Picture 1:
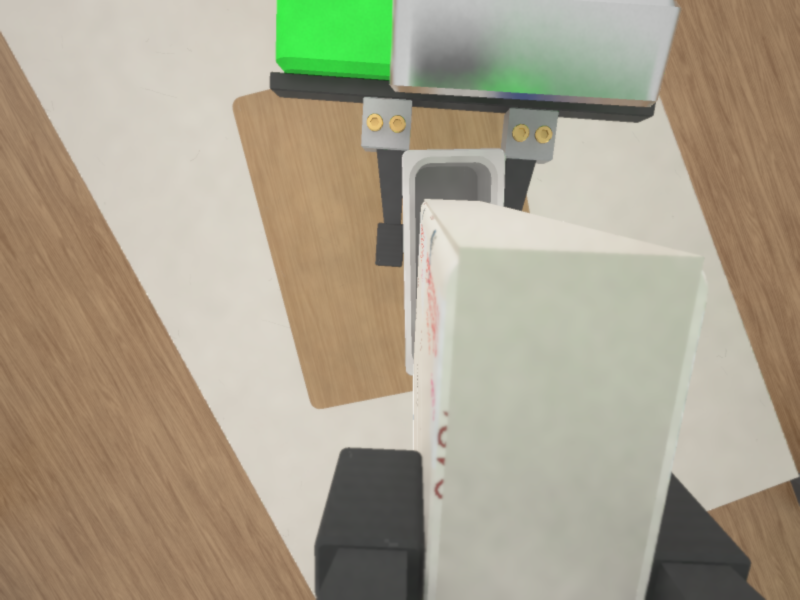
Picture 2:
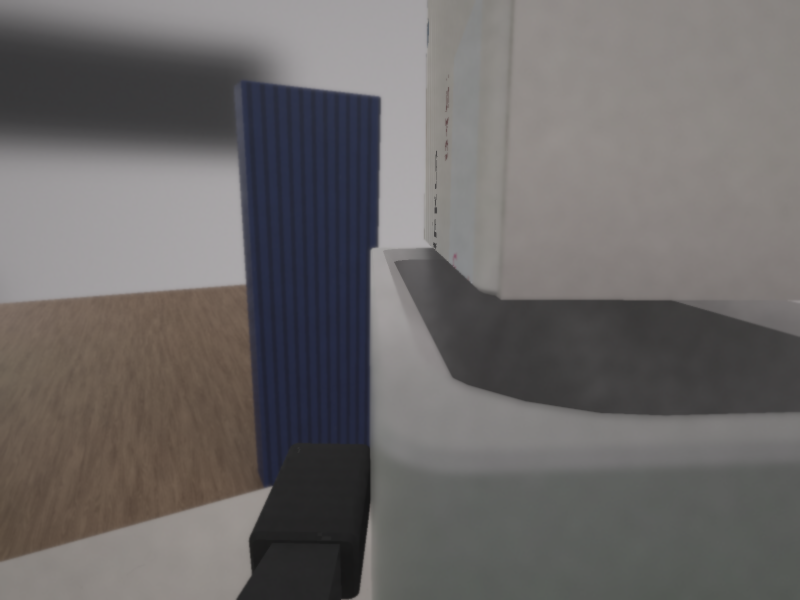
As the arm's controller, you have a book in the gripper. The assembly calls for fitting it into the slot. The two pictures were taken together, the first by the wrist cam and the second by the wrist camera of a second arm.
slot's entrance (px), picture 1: (452, 269)
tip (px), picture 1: (446, 297)
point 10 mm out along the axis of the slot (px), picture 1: (455, 275)
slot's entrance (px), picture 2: (522, 272)
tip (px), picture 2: (516, 254)
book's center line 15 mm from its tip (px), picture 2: (522, 126)
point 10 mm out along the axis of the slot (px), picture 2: (528, 173)
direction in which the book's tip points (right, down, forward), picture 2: [-0.01, 0.98, 0.19]
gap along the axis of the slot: 1.1 mm
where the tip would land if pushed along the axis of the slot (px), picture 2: (515, 263)
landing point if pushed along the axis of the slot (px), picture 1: (446, 296)

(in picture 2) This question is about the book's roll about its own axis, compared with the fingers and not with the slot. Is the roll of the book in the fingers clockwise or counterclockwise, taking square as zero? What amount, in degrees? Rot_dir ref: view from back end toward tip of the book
0°

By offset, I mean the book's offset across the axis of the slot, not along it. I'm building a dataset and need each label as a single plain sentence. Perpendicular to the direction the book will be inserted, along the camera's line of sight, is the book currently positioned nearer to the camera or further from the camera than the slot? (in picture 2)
It is positioned further from the camera.

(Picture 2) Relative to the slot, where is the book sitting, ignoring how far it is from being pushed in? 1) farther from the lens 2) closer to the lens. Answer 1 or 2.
1

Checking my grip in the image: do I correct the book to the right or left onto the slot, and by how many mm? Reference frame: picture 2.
Right, 0.8 mm

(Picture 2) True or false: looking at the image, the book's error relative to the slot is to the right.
False

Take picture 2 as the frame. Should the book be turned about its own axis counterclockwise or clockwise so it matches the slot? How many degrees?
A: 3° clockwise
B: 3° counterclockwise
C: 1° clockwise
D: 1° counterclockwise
B

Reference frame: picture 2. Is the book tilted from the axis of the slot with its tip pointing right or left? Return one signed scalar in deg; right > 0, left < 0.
0
